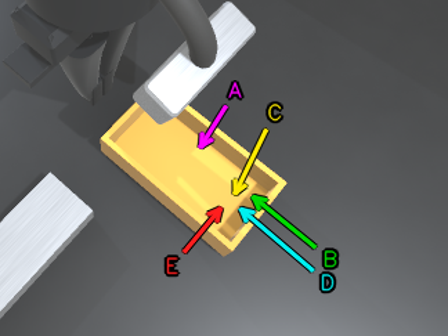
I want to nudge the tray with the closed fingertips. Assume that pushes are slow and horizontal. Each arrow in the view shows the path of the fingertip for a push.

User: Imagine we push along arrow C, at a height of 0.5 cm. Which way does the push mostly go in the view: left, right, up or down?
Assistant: down

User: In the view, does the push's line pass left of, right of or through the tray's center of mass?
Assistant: Right of it

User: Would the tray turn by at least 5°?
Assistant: Yes
